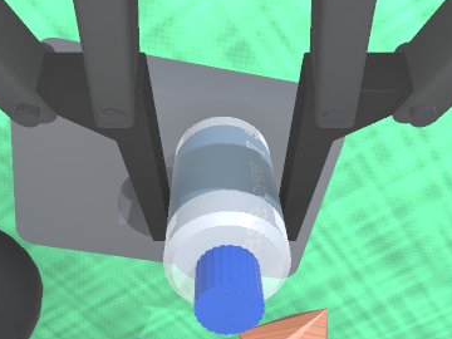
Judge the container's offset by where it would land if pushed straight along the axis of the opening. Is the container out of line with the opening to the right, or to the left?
right
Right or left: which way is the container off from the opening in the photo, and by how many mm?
Right, 17.6 mm
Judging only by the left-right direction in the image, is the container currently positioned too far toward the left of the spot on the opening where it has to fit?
No
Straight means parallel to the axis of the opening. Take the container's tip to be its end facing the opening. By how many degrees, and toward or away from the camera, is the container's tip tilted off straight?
2 degrees, away from the camera.
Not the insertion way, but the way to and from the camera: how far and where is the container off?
23.8 mm too close to the camera
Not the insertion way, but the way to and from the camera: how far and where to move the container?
23.8 mm farther from the camera
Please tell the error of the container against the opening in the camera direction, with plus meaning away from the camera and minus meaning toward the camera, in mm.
-23.8 mm
